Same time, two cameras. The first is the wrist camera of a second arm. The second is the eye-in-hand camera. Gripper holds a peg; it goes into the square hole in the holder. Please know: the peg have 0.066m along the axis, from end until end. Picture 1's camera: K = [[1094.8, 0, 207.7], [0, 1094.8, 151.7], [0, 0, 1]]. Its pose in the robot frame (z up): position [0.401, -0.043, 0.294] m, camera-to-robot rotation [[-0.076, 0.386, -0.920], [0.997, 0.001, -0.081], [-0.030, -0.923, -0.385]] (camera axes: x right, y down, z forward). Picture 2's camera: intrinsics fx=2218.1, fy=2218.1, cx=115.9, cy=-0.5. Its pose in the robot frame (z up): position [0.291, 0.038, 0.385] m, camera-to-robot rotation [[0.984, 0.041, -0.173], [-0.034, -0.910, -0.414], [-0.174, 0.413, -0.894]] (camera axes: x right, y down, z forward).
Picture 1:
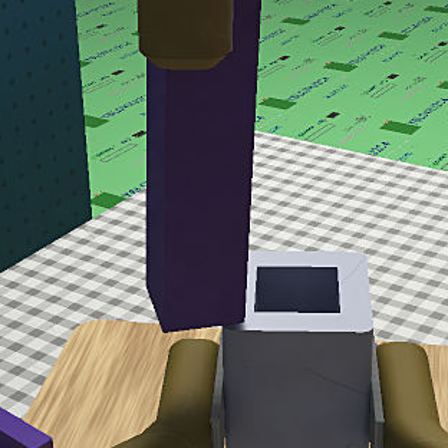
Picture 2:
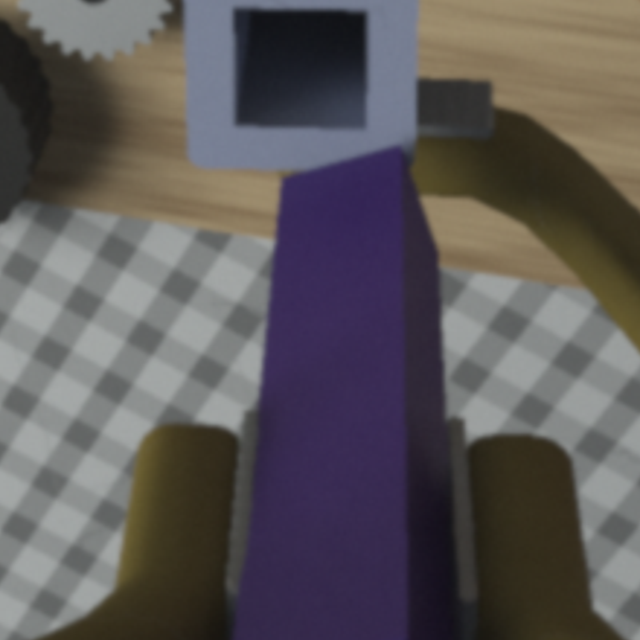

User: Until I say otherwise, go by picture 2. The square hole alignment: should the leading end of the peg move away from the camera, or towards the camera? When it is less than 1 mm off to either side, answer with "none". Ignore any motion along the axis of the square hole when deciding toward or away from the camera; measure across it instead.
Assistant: Towards
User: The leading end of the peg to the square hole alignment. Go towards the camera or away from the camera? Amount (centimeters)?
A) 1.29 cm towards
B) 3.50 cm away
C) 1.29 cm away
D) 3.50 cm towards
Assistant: A
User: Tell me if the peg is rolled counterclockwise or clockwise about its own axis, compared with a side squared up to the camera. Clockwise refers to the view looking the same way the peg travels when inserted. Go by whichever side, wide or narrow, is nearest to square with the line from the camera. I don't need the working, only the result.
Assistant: Counterclockwise
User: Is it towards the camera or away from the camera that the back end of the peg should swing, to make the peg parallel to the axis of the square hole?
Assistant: Away
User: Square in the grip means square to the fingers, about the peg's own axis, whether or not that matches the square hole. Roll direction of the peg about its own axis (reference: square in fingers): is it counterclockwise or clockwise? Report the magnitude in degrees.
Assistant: 18.7 degrees counterclockwise
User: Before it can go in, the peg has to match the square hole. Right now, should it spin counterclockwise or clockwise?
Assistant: clockwise
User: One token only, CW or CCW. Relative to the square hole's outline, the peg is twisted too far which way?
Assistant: CCW
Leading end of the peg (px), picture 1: (194, 305)
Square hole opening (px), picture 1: (297, 288)
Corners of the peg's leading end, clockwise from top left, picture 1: (145, 288), (222, 279), (244, 324), (162, 334)
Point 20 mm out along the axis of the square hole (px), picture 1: (297, 152)
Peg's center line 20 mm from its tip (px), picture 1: (197, 167)
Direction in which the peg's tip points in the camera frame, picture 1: [-0.03, 0.89, 0.45]
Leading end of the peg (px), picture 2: (360, 213)
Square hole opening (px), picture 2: (300, 69)
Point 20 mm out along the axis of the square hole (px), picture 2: (290, 188)
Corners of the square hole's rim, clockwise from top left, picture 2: (233, 7), (368, 9), (366, 129), (234, 126)
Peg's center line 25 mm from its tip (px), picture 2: (356, 365)
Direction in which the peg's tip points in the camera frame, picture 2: [0.11, -0.36, 0.93]
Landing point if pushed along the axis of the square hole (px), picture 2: (360, 210)
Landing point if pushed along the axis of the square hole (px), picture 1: (194, 309)
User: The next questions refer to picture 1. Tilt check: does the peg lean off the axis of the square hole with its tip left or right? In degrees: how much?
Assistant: 3.5 degrees left
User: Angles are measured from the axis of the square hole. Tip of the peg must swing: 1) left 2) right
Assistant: 2
